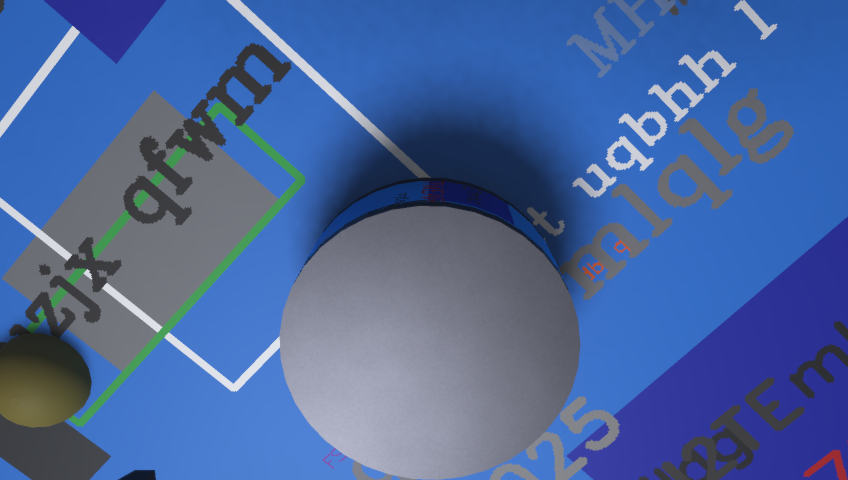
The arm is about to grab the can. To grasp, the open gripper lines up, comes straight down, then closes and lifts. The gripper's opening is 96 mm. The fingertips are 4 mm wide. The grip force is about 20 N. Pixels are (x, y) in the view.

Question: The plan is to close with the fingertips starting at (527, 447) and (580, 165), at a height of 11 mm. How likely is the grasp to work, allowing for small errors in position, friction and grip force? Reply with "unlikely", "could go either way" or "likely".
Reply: unlikely
